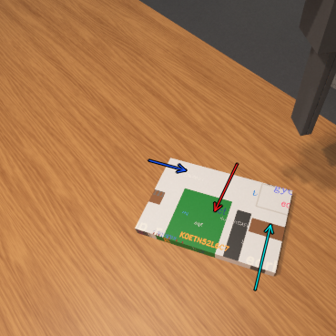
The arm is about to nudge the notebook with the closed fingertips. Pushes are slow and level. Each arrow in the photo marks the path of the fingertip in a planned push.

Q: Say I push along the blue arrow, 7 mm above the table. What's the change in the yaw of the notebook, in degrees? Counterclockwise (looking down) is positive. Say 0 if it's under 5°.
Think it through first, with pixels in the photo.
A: The push goes from (149, 160) to (185, 170).
In the photo, it goes mostly right.
The center of mass is at (216, 211).
The push's line passes above the center of mass.
Pushing right, above the center of mass, turns it clockwise.
Answer: -8
